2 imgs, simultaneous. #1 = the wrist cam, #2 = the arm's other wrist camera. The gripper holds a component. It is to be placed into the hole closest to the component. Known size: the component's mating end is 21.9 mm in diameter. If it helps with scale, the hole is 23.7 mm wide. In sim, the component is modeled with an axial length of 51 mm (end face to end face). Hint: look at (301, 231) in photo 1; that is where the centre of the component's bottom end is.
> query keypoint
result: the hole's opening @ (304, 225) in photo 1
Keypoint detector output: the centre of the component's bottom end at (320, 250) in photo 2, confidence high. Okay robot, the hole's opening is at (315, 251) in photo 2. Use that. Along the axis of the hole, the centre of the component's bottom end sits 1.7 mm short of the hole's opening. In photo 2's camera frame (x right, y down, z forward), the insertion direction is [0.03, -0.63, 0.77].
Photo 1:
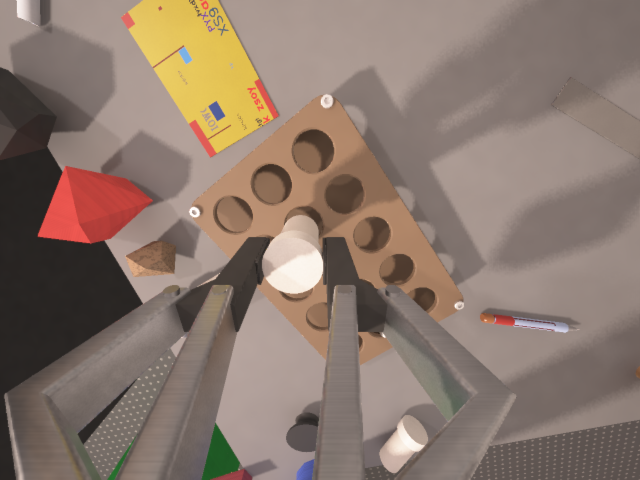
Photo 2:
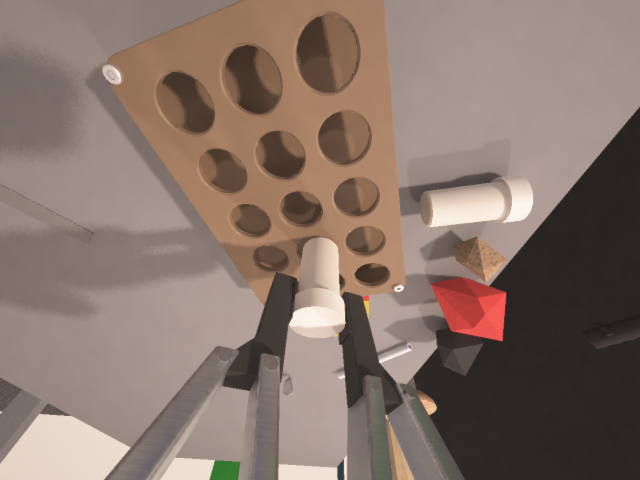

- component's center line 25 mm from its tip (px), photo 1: (297, 245)
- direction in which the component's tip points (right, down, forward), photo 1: [0.00, -0.33, 0.95]
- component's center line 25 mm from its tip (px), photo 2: (318, 280)
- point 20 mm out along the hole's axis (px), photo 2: (314, 274)
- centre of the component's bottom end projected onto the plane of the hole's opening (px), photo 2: (320, 248)
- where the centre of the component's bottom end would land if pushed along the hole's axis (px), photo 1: (301, 230)
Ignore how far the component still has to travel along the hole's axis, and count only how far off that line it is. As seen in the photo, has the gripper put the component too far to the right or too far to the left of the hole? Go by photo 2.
It has put it too far to the right.
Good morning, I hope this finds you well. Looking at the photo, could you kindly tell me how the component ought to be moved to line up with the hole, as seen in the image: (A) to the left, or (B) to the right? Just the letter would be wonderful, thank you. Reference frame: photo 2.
A
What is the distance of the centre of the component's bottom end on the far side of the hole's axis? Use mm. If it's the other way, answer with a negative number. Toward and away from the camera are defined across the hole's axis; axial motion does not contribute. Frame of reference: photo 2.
-2.9
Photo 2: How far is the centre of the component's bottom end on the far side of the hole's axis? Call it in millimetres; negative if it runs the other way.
-2.9
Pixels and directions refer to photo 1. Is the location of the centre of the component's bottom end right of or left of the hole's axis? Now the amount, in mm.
1.0 mm left
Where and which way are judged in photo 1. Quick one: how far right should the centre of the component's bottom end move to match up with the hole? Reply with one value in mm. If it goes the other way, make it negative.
1.0
